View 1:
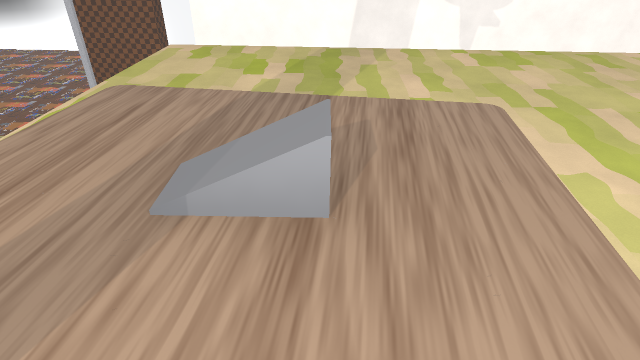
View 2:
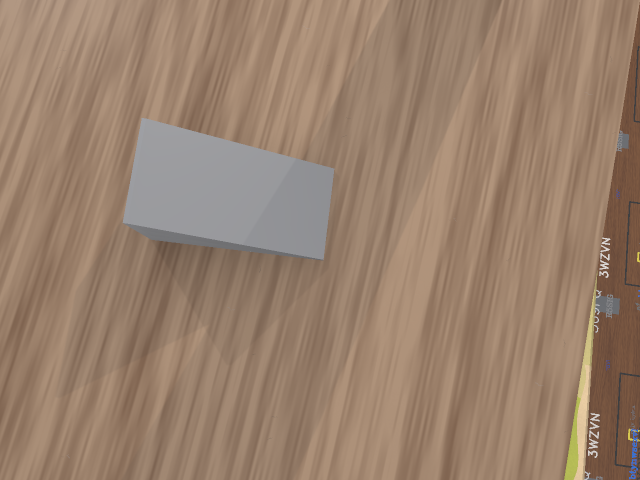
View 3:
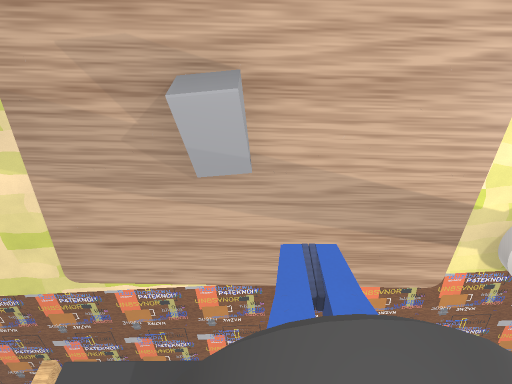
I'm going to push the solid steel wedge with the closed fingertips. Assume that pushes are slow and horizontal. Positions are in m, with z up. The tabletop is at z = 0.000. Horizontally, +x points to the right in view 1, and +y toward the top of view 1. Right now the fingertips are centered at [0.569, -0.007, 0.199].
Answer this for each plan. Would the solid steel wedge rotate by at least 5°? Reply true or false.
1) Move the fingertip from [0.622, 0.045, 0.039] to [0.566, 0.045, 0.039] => false
